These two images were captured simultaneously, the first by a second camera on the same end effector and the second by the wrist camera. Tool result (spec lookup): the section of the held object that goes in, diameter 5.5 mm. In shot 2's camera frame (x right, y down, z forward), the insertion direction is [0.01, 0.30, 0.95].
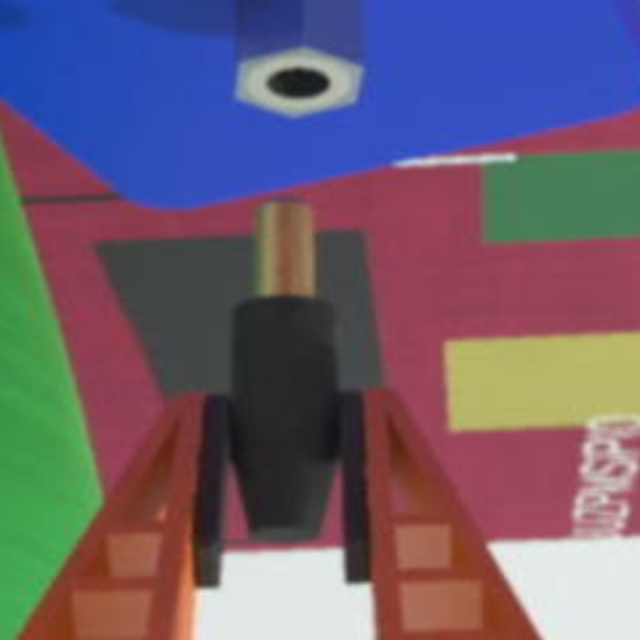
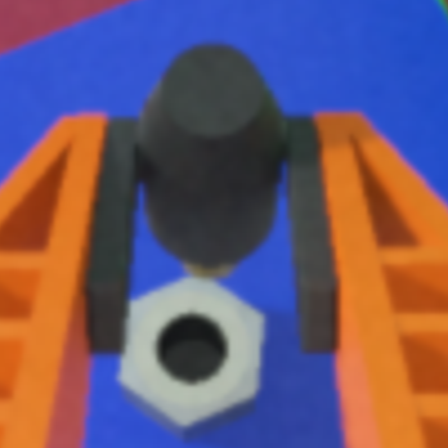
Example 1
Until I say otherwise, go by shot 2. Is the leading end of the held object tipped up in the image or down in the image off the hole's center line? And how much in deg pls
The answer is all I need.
3 deg down

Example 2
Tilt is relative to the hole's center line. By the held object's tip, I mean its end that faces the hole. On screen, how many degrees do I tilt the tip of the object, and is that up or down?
3°, up

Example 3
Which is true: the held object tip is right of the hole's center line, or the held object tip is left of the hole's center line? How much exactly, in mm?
2 mm right

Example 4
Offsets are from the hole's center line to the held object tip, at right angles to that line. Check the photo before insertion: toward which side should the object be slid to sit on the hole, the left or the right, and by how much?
The left, 2 mm

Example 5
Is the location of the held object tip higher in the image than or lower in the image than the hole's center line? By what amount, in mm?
6 mm higher

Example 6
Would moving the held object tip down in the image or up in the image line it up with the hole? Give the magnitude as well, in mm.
6 mm down

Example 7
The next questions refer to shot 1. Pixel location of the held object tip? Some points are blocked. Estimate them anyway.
(283, 204)

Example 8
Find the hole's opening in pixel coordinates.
(298, 83)

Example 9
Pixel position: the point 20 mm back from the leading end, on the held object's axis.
(284, 404)

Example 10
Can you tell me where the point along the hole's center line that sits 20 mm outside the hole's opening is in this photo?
(301, 276)

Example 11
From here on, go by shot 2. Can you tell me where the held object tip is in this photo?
(210, 251)

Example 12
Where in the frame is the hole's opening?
(191, 348)

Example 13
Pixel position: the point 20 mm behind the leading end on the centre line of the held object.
(211, 159)

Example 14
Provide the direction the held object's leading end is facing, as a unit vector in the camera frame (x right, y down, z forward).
[0.00, 0.36, 0.93]

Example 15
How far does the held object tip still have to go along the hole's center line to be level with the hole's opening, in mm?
10 mm

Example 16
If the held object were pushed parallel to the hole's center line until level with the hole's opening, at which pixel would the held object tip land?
(210, 281)

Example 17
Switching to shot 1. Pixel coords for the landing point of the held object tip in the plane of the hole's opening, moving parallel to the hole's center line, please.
(283, 112)

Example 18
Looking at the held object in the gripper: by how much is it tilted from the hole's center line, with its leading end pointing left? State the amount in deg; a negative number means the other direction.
0

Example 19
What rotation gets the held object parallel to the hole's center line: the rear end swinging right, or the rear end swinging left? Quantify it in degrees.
0 deg
